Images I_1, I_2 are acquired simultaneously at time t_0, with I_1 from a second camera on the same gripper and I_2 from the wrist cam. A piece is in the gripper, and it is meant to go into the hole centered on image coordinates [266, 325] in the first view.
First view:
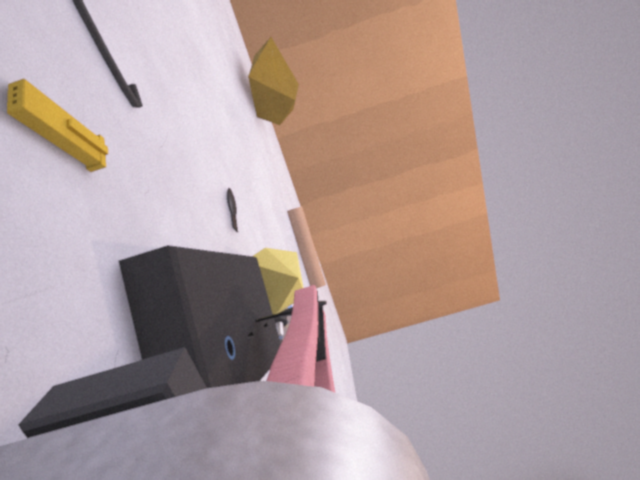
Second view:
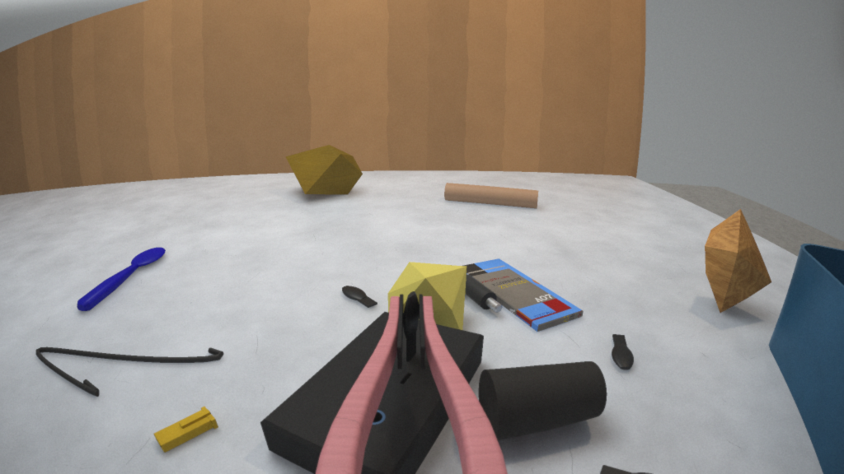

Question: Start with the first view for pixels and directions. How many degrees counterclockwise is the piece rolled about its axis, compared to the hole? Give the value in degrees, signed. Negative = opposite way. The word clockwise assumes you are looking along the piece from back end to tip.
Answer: 0
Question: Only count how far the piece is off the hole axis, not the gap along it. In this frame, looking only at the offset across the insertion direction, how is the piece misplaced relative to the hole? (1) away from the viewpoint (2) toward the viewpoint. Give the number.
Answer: 2
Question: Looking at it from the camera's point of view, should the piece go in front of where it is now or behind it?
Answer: behind
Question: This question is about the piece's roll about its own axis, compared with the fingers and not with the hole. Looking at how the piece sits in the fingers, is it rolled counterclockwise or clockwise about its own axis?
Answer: Clockwise
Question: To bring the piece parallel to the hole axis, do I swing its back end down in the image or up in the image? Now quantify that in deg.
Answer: Up, 2°
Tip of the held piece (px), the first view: (257, 320)
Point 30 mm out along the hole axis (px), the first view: (326, 308)
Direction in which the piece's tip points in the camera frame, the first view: [-0.96, 0.27, 0.12]
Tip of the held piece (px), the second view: (411, 357)
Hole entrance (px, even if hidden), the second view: (431, 346)
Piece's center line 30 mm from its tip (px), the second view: (411, 297)
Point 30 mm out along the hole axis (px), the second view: (432, 286)
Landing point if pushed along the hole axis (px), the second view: (411, 357)
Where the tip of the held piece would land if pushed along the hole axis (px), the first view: (257, 320)
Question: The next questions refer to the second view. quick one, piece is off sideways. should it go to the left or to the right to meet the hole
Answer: to the right
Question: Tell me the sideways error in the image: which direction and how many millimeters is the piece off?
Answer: Left, 8.7 mm
